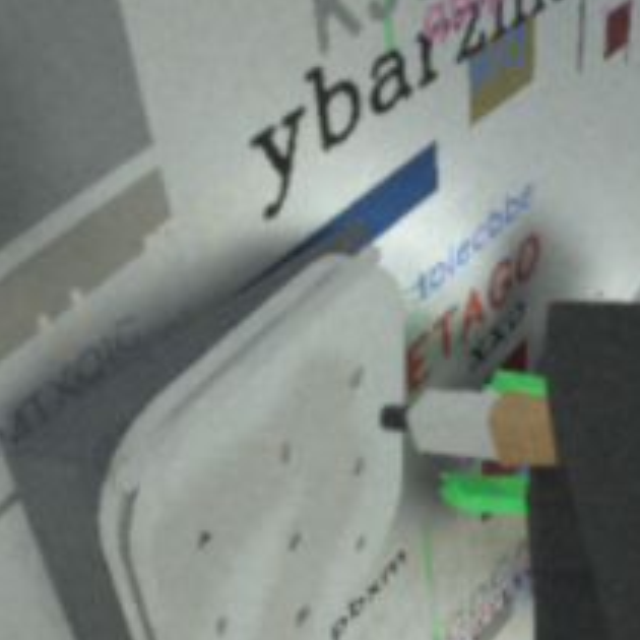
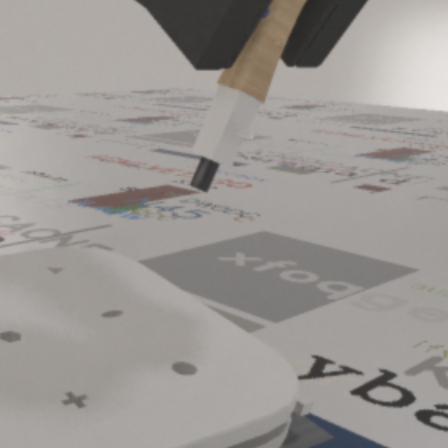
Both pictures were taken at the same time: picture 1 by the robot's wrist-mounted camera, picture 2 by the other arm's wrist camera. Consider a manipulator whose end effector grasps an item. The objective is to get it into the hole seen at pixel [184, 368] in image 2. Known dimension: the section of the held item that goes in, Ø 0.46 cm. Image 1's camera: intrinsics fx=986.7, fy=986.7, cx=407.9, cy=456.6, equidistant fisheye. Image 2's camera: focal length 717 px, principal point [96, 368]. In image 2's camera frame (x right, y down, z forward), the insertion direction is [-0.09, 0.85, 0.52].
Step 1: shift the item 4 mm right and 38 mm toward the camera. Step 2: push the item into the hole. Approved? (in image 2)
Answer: No. Tilt the item's tail end 14° left and 14° toward the camera, pivoting on its tip. Then make that move, and guide it straight in.

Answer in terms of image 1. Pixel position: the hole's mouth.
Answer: [357, 378]

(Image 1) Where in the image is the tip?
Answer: [386, 417]

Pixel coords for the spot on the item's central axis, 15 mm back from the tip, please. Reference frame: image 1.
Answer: [466, 423]

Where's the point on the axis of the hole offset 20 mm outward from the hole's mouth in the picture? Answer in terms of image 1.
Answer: [443, 410]

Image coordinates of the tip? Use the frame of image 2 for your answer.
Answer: [198, 189]

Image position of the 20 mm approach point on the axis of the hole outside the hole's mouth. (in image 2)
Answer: [201, 276]

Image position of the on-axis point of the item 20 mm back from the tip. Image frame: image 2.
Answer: [236, 101]

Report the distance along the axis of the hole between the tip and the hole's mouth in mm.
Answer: 25 mm

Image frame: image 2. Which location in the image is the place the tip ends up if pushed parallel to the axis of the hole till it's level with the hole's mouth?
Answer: [181, 288]

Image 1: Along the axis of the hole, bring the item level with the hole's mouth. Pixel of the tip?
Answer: [261, 368]
